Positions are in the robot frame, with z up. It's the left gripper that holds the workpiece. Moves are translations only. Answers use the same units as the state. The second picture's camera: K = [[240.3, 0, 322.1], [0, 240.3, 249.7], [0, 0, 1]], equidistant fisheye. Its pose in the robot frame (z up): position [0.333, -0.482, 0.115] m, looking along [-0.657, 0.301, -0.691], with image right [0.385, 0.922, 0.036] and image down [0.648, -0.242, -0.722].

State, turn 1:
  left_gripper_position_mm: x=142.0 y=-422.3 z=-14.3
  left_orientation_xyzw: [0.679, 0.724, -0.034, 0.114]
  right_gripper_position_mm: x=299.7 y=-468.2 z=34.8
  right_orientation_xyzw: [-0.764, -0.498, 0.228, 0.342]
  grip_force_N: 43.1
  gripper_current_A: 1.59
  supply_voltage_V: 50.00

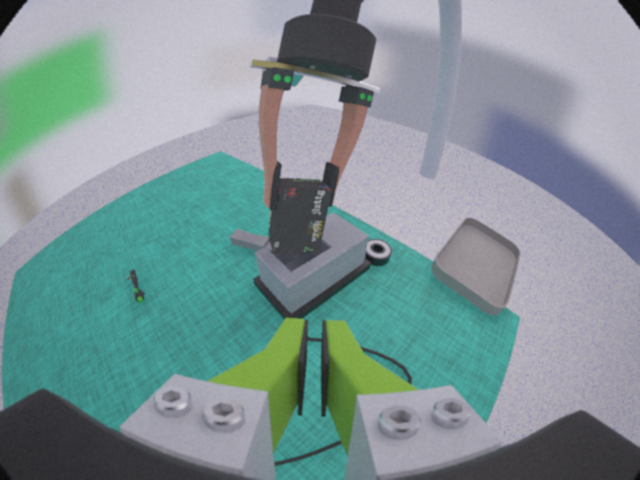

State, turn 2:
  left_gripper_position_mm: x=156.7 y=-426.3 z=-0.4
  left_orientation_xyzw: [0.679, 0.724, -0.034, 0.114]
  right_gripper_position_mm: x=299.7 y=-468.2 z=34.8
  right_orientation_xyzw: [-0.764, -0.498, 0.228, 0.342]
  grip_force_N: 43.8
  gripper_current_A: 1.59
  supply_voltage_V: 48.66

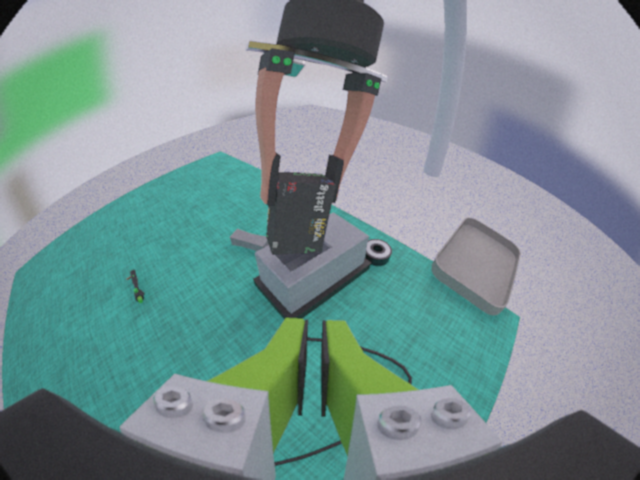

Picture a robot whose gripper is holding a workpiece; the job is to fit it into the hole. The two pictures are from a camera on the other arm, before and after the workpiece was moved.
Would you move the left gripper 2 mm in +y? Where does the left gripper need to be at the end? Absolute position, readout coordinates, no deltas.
x=156.7 y=-424.3 z=-0.4
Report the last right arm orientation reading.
[-0.764, -0.498, 0.228, 0.342]
